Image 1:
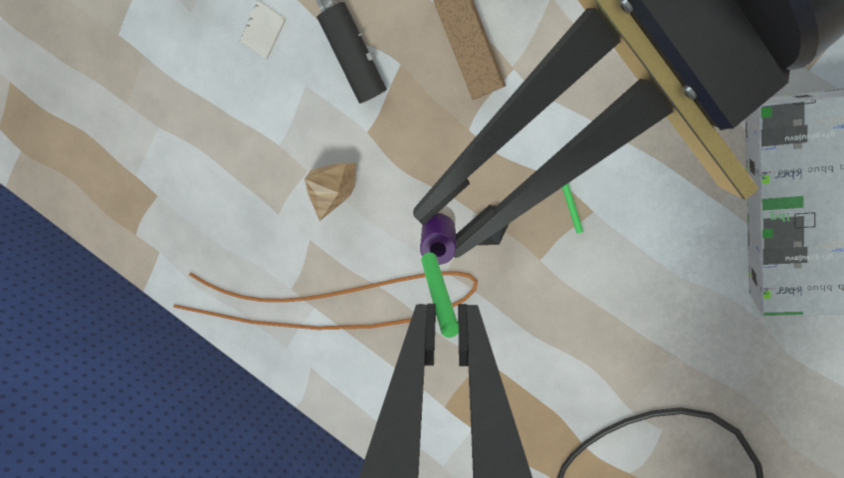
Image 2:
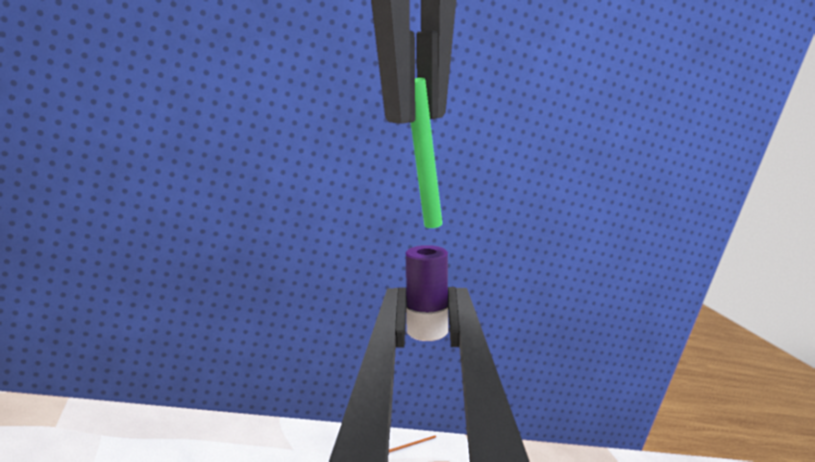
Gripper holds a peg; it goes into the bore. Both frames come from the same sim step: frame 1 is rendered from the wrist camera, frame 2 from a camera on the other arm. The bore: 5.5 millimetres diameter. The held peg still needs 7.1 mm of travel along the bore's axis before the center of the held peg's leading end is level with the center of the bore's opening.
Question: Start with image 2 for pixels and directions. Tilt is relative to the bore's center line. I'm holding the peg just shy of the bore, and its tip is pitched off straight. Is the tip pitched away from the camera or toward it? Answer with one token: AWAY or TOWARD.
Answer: AWAY
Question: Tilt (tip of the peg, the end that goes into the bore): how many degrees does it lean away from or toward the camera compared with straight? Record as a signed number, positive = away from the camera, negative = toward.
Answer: 7°
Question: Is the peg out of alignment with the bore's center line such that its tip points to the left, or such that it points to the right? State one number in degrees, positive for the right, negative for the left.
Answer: 6
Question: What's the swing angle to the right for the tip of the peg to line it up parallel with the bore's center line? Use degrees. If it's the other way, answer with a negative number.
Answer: -6
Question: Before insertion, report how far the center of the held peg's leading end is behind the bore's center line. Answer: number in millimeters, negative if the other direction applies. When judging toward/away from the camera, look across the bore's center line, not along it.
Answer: 1.9
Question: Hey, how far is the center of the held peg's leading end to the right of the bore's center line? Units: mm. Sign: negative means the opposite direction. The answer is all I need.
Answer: 1.8
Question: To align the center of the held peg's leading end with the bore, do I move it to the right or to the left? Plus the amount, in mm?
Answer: left, 1.8 mm
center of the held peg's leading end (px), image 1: (429, 259)
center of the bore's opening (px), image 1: (437, 249)
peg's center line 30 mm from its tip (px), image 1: (444, 311)
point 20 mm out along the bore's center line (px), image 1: (436, 280)
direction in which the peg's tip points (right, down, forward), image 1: [-0.13, -0.44, 0.89]
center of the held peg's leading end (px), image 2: (433, 224)
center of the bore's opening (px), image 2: (426, 251)
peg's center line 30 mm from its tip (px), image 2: (419, 115)
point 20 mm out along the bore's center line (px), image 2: (425, 179)
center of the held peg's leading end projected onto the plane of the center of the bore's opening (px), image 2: (433, 249)
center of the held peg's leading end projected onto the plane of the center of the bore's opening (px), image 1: (429, 249)
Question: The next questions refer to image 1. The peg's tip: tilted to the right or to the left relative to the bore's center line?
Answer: left
